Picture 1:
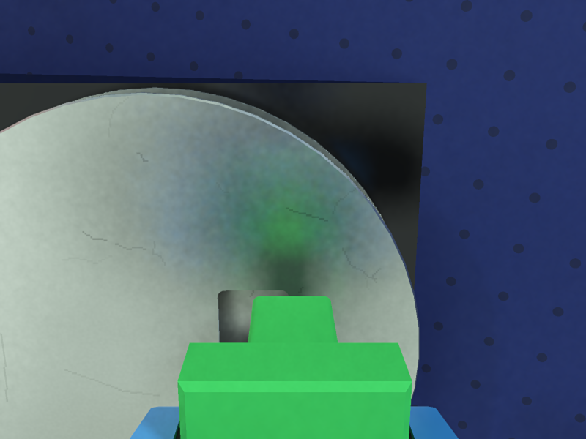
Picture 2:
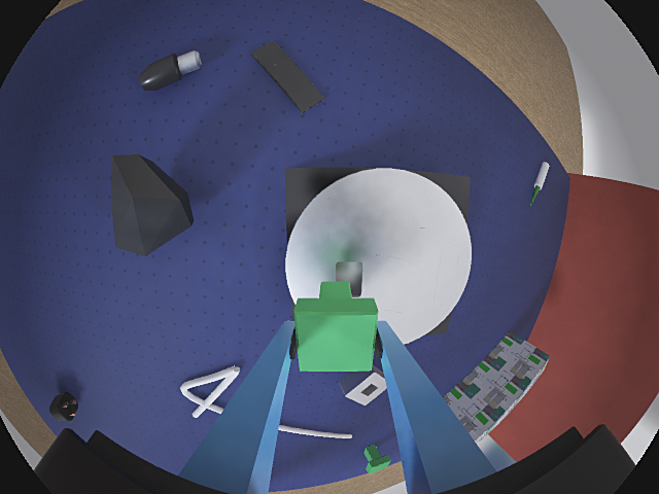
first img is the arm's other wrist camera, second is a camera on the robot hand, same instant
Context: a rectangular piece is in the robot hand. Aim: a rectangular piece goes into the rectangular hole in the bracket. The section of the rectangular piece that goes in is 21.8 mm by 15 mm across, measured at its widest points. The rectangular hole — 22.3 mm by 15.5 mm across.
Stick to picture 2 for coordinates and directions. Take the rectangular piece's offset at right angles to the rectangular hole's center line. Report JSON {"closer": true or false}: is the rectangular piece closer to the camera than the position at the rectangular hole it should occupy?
{"closer": false}
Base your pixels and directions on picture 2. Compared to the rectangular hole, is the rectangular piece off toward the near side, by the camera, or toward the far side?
Toward the far side, 5 mm.
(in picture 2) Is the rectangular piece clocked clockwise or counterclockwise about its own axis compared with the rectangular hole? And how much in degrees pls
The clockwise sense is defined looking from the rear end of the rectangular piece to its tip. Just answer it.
0 deg
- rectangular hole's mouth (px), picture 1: (253, 337)
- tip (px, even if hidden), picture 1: (291, 345)
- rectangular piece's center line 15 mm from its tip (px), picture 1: (292, 387)
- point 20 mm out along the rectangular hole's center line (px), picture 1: (249, 386)
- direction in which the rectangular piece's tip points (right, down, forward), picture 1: [0.00, -0.28, 0.96]
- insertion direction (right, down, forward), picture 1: [-0.01, -0.28, 0.96]
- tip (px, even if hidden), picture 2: (335, 299)
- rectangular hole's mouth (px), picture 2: (349, 280)
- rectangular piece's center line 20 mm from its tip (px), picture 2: (335, 319)
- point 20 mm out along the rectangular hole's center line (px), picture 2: (351, 295)
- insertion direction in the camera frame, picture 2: [0.01, -0.28, 0.96]
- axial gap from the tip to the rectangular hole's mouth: 14 mm
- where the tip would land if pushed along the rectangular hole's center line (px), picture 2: (335, 288)
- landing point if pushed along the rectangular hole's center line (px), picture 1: (290, 315)
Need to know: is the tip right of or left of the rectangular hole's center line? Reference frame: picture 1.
right
